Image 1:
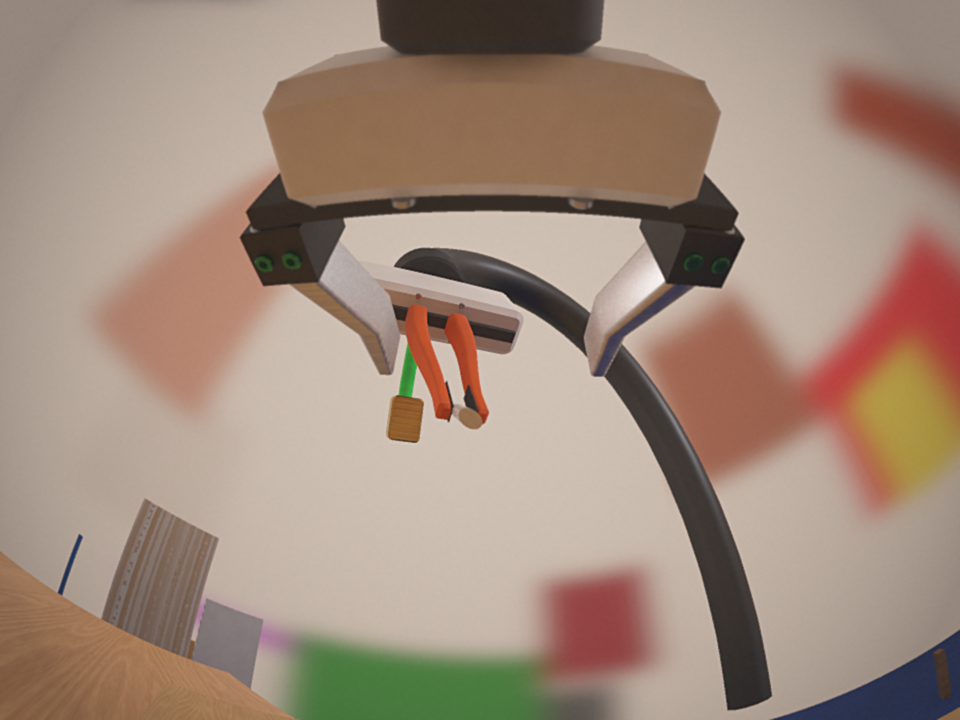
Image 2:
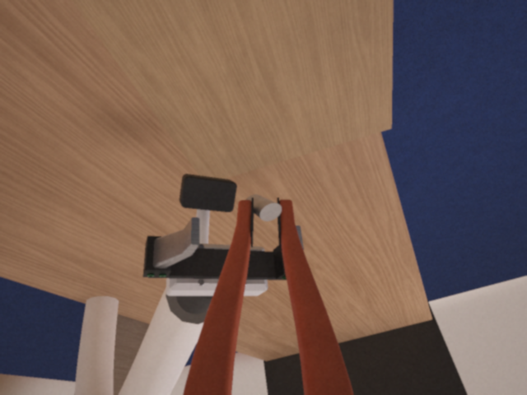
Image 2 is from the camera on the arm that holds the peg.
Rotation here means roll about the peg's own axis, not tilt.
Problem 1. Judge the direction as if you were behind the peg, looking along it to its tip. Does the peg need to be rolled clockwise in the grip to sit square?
yes
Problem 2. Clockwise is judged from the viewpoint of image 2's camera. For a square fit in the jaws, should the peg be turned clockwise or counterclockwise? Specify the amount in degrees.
clockwise, 27°
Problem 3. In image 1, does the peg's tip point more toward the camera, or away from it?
toward
